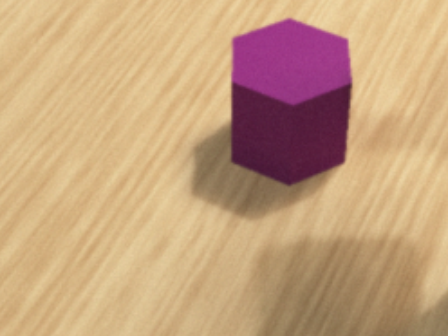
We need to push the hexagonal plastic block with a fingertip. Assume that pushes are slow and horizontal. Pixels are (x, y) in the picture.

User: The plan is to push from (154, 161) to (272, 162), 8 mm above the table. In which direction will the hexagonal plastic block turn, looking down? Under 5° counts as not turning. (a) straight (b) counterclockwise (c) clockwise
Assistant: b
